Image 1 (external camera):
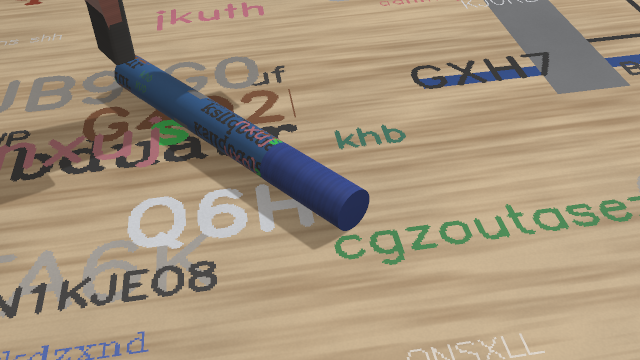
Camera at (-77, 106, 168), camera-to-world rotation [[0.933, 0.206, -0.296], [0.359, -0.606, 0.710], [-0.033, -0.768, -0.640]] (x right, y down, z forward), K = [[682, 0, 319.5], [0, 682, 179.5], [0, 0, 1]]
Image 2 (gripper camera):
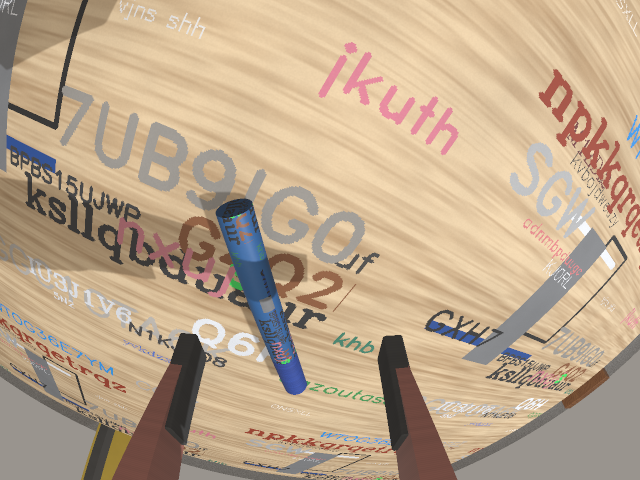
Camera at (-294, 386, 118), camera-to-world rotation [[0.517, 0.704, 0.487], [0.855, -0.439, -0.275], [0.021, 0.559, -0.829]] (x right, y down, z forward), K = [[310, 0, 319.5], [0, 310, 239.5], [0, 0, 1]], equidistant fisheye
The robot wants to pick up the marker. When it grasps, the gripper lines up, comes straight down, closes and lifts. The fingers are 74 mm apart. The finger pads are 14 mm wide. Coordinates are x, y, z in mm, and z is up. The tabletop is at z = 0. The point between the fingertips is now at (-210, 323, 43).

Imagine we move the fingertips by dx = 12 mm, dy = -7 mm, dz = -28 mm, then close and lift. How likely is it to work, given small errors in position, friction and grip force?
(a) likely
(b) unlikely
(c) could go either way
b

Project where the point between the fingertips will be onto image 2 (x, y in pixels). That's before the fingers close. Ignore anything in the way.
(293, 321)
